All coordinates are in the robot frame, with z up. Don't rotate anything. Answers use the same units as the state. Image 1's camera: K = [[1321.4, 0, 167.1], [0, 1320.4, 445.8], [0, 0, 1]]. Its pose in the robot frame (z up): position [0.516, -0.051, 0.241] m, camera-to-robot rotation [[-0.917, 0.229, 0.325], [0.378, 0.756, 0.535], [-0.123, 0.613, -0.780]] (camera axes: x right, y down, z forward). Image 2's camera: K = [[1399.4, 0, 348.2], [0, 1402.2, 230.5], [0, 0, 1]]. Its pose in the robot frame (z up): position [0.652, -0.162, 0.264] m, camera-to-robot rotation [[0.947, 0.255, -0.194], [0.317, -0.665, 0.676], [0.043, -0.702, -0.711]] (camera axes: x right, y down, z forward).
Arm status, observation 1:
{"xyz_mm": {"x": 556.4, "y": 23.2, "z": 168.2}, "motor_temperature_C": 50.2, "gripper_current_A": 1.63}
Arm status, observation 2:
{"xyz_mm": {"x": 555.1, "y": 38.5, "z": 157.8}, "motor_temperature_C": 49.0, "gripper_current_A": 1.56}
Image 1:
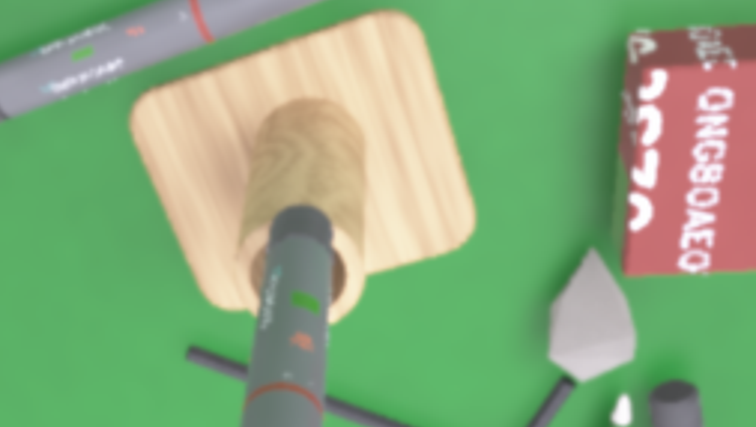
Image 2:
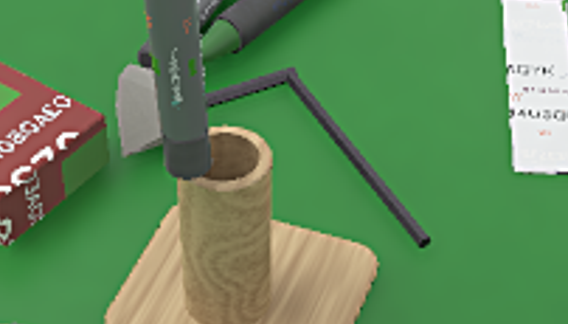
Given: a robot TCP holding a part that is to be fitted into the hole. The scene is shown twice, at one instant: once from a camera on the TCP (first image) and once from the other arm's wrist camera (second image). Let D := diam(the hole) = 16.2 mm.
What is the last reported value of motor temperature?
49.0 C
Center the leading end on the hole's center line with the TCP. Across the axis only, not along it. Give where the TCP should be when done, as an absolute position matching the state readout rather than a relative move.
{"x": 559.3, "y": 48.3, "z": 157.8}
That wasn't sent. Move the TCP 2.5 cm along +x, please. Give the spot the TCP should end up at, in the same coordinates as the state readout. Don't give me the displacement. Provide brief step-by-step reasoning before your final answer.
Now at {"x": 555.1, "y": 38.5, "z": 157.8}
Move by {"x": 25.0, "y": 0.0, "z": 0.0}
x: 555.1 + 25.0 = 580.1
y: 38.5 + 0.0 = 38.5
z: 157.8 + 0.0 = 157.8
Final answer: {"x": 580.1, "y": 38.5, "z": 157.8}
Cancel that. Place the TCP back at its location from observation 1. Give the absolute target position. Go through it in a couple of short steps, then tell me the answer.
Now at {"x": 555.1, "y": 38.5, "z": 157.8}
Move by {"x": 1.3, "y": -15.3, "z": 10.4}
x: 555.1 + 1.3 = 556.4
y: 38.5 - 15.3 = 23.2
z: 157.8 + 10.4 = 168.2
Final answer: {"x": 556.4, "y": 23.2, "z": 168.2}
